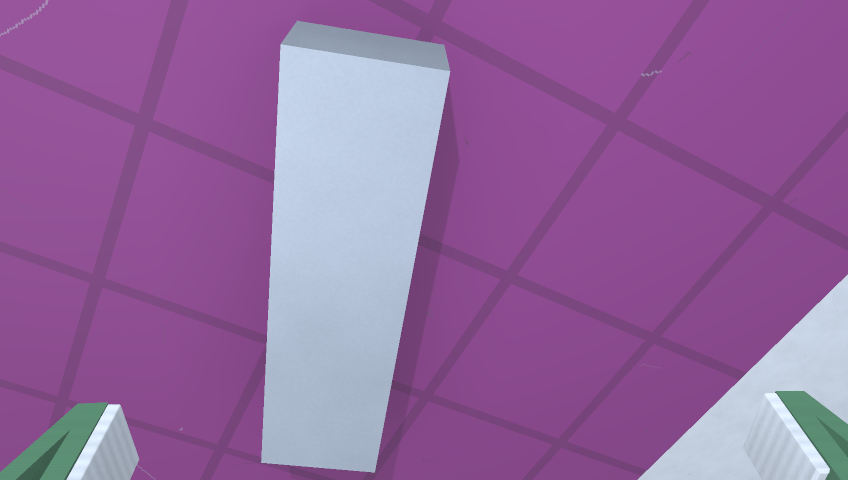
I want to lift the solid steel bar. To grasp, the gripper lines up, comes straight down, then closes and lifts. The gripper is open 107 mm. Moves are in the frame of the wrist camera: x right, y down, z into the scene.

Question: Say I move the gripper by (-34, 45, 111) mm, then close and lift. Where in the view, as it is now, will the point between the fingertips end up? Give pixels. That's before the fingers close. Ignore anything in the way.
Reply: (339, 457)

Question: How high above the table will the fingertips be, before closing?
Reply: 14 mm

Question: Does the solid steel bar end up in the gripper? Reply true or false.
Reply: false

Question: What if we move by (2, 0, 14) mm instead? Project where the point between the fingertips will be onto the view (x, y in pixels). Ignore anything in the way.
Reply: (455, 404)

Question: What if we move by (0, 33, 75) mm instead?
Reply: (436, 460)

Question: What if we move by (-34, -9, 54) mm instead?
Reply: (307, 327)

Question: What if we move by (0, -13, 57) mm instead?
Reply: (439, 311)

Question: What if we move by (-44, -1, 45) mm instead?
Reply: (261, 364)

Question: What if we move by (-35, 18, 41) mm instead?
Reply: (292, 449)
